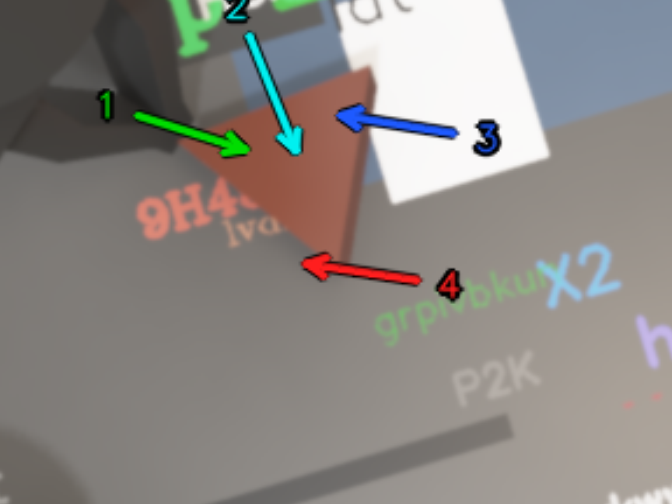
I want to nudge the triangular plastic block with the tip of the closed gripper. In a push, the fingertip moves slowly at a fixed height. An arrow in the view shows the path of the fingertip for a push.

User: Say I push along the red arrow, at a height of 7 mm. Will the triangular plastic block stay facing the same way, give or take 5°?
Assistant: No
